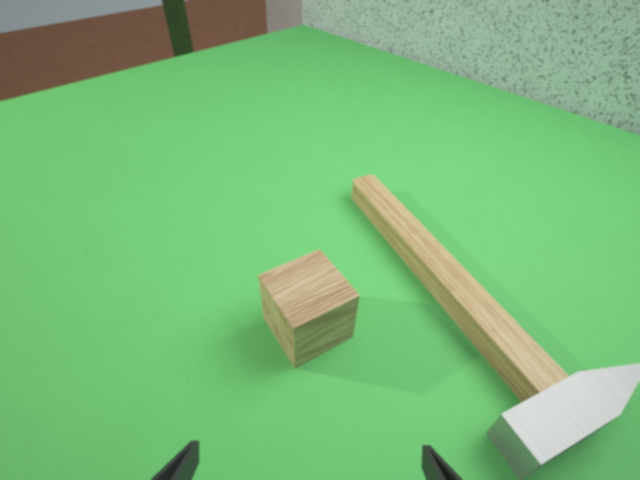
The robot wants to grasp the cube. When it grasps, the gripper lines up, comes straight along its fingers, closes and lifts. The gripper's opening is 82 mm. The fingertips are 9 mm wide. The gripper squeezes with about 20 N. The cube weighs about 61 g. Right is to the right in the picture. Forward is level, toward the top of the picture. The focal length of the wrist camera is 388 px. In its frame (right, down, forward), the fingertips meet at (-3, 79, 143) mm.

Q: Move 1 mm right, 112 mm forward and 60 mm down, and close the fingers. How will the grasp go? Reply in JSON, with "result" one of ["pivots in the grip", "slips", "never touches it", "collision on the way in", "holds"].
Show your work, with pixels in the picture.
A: Open fingertips: (253, 303) and (373, 306)
Their height above the table: 20 mm
Way in: clear.
The fingers overlap it by 44 mm from their tips.
Width at the pads: 61 mm
Once gripped, the pads press on it about 10° from head-on.
Weight: about 61 g
Center of mass: (307, 307)
The pads can hold that.
Answer: {"result": "holds"}

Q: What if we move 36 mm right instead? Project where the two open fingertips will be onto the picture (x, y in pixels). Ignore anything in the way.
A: (296, 452) and (517, 456)

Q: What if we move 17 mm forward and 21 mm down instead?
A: (217, 425) and (404, 429)

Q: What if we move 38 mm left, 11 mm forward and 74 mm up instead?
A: (2, 304) and (324, 312)

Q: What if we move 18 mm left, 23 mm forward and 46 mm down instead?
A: (190, 433) and (357, 436)
